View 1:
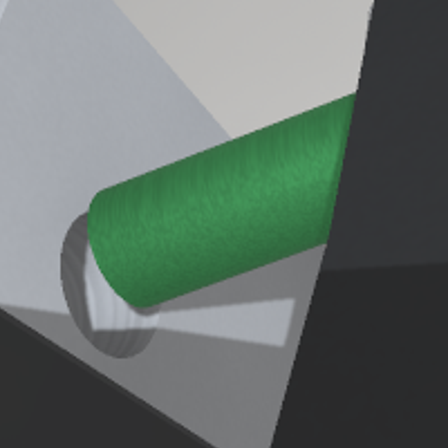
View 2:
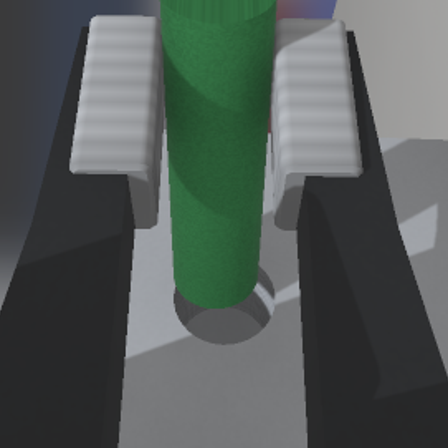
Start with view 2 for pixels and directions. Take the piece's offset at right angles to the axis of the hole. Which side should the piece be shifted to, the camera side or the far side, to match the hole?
The camera side, 2.9 mm.
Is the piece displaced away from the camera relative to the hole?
Yes
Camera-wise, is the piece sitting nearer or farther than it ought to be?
farther
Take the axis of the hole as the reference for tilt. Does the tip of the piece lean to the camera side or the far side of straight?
It leans to the camera side, by 6°.
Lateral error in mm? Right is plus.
-1.4 mm
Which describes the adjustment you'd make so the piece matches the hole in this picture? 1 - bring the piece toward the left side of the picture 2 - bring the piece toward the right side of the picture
2
